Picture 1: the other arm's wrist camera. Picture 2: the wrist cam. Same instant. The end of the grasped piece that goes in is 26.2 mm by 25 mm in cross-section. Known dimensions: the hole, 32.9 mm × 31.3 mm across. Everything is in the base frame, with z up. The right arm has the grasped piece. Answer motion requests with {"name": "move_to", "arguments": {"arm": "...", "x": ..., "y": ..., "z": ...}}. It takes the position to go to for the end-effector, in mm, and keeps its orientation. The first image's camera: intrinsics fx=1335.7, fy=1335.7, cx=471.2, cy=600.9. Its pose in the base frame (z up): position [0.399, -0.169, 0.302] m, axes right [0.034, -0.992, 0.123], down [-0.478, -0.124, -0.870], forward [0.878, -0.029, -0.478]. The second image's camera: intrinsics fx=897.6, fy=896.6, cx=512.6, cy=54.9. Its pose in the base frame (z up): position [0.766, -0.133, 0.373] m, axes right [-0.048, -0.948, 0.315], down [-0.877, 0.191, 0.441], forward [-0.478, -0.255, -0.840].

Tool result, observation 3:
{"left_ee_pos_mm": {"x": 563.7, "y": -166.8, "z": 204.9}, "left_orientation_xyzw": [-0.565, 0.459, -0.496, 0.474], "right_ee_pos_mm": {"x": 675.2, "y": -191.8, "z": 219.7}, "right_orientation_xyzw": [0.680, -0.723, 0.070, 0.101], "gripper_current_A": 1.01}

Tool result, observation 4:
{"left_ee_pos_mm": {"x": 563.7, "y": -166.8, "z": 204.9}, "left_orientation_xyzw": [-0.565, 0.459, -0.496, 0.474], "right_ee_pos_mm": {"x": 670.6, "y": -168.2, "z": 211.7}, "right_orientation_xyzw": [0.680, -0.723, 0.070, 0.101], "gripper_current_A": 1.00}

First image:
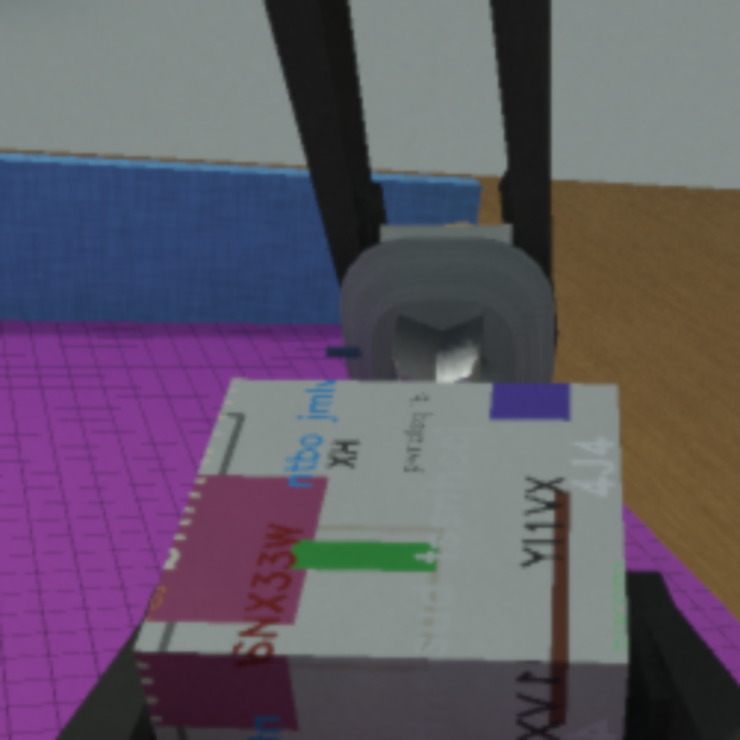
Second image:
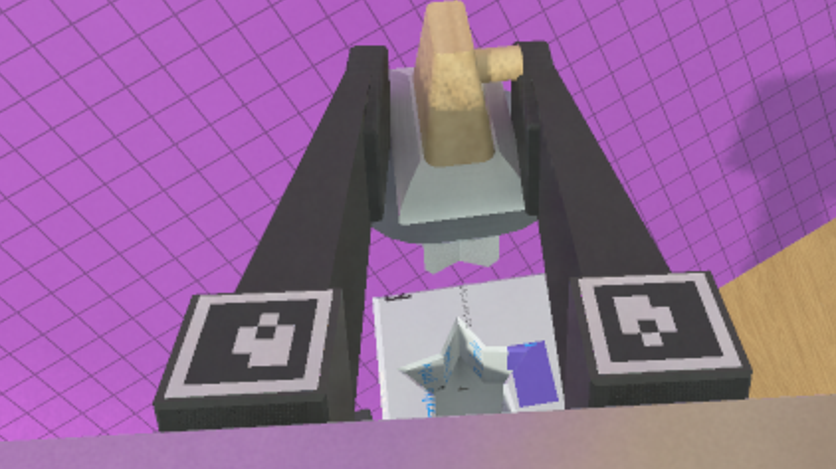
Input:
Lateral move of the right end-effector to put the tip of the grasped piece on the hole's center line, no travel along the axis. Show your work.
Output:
Now at {"x": 670.6, "y": -168.2, "z": 211.7}
Move by {"x": -1.3, "y": -0.6, "z": 5.8}
x: 670.6 - 1.3 = 669.3
y: -168.2 - 0.6 = -168.8
z: 211.7 + 5.8 = 217.5
So: {"name": "move_to", "arguments": {"arm": "right", "x": 669.3, "y": -168.8, "z": 217.5}}

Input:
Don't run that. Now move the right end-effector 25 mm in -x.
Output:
{"name": "move_to", "arguments": {"arm": "right", "x": 645.6, "y": -168.2, "z": 211.7}}
